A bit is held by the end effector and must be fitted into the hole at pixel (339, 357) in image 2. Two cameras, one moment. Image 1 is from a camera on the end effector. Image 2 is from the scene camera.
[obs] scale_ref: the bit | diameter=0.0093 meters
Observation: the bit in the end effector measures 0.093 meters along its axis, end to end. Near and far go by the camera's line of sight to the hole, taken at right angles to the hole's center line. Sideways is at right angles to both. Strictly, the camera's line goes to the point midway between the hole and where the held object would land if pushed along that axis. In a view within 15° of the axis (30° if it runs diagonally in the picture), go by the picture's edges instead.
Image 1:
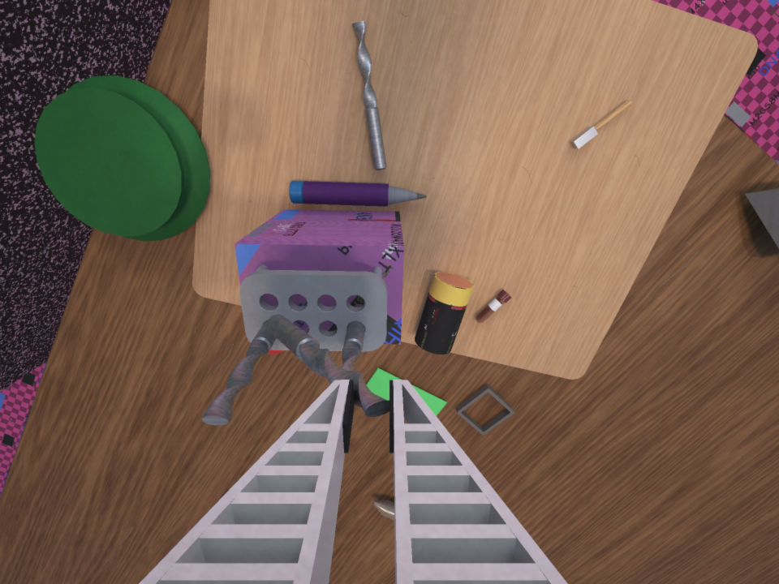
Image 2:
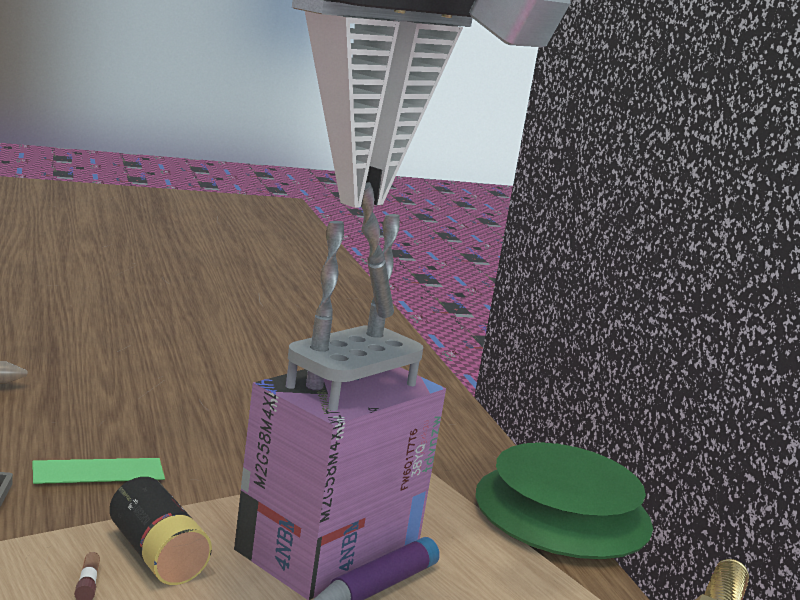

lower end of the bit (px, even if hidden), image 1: (276, 323)
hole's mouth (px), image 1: (355, 303)
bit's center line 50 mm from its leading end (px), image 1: (317, 357)
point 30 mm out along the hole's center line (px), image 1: (349, 332)
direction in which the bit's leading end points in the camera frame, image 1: [-0.54, -0.17, 0.82]
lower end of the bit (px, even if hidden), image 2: (385, 312)
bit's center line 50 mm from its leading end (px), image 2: (374, 249)
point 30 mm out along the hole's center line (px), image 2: (346, 303)
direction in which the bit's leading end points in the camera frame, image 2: [0.11, 0.65, 0.75]
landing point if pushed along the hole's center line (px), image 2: (380, 344)
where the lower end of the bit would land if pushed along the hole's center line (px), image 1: (286, 306)
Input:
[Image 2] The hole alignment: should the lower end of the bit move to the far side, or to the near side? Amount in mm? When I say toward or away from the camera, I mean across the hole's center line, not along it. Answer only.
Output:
near side, 28.5 mm
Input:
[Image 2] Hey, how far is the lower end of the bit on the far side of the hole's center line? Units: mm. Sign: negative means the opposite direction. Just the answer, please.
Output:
28.5
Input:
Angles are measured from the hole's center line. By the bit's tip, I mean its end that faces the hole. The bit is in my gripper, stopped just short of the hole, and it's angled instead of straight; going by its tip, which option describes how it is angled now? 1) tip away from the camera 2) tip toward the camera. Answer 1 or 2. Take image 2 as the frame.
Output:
1
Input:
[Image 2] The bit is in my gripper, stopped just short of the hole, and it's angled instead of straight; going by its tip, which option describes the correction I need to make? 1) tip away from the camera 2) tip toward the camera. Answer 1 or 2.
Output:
2
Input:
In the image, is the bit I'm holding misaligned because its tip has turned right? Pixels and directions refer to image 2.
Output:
Yes
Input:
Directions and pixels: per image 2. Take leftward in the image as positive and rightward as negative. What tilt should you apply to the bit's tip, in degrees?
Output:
13°
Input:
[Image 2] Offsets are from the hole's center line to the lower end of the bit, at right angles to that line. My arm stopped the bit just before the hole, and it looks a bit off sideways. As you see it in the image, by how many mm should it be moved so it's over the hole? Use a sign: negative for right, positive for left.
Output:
+21.1 mm
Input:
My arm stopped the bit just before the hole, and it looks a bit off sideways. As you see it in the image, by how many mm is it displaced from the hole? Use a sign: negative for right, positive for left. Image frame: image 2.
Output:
-21.1 mm
